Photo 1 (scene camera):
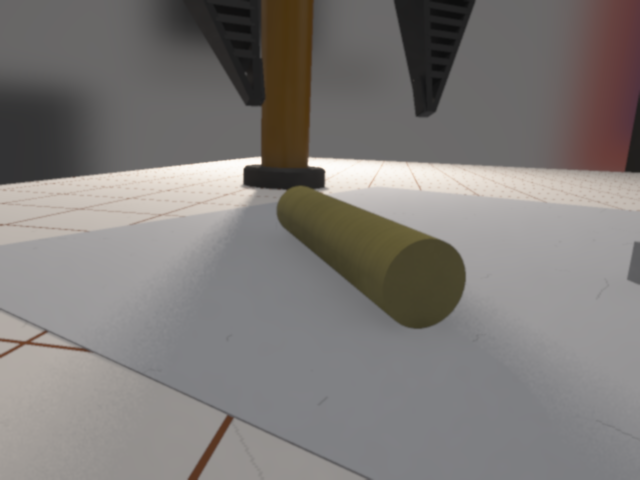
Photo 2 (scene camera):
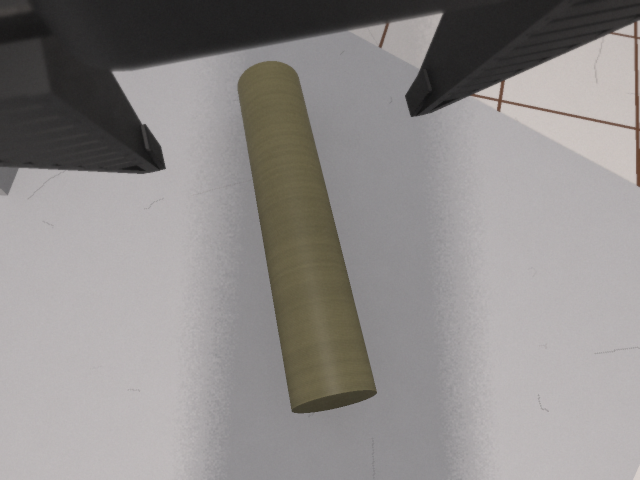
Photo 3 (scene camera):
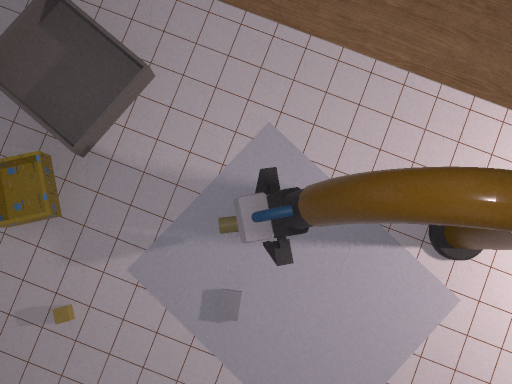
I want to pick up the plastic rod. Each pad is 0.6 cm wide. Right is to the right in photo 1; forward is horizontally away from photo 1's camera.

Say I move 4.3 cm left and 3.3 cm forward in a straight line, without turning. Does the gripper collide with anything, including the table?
No
